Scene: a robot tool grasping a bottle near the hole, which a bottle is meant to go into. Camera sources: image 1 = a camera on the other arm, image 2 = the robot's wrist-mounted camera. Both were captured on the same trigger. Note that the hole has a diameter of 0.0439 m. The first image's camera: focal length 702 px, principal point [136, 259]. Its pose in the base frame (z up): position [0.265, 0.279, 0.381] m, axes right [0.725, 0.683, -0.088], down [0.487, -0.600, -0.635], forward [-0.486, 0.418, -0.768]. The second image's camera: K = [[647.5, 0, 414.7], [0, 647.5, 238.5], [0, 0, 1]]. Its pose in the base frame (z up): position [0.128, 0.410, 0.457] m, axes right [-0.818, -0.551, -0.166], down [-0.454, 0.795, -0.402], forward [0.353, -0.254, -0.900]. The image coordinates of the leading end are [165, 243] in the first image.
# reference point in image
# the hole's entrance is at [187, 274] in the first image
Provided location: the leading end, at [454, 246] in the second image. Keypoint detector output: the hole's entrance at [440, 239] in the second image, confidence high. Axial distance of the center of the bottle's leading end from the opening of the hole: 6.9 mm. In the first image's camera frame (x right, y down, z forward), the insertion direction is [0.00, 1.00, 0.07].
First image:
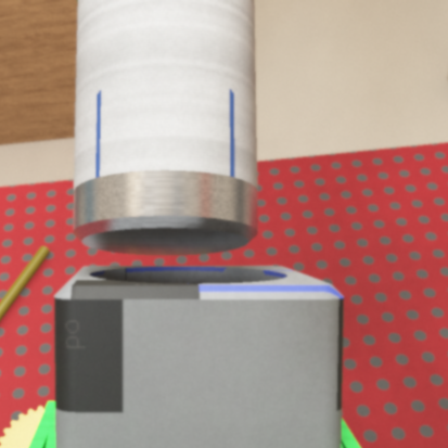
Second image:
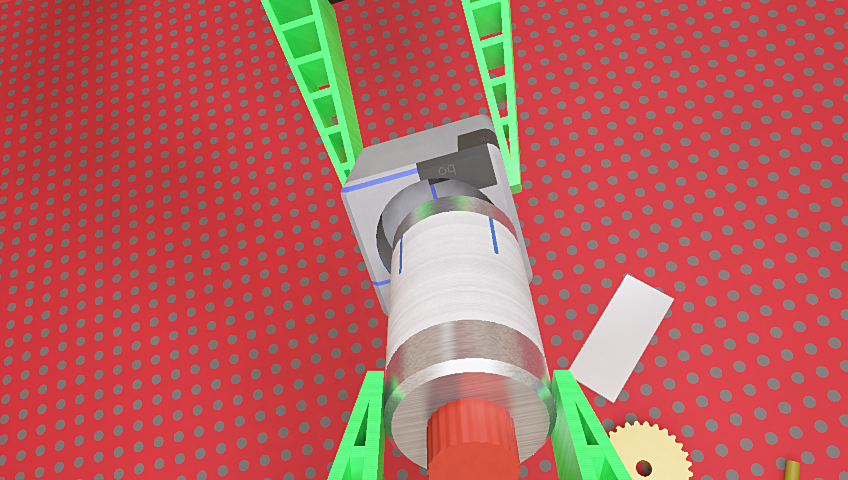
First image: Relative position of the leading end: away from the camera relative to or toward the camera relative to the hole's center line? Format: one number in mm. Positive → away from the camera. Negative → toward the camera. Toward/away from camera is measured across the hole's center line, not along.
0.5

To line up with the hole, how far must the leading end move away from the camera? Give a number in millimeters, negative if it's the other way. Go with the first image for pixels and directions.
-0.5

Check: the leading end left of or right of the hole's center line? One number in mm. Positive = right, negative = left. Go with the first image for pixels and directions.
-5.0

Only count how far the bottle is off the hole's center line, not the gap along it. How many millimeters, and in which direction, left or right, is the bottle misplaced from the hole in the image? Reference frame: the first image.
5.0 mm, left

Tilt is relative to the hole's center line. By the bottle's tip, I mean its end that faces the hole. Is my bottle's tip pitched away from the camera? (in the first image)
No.

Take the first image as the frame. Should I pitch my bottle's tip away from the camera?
Yes.

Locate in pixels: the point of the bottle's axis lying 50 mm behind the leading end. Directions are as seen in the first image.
[165, 32]

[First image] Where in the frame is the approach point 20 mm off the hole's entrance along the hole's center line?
[187, 184]

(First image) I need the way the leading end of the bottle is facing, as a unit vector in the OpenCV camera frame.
[-0.01, 0.99, -0.15]

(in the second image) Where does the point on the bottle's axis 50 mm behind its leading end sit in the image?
[464, 354]

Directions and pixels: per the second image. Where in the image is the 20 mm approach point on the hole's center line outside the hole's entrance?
[438, 264]

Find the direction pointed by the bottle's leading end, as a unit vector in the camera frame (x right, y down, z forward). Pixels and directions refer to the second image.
[0.00, -0.57, 0.82]

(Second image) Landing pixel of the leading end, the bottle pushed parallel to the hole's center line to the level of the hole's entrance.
[454, 238]

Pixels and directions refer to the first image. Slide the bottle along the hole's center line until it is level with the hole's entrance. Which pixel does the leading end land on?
[164, 273]
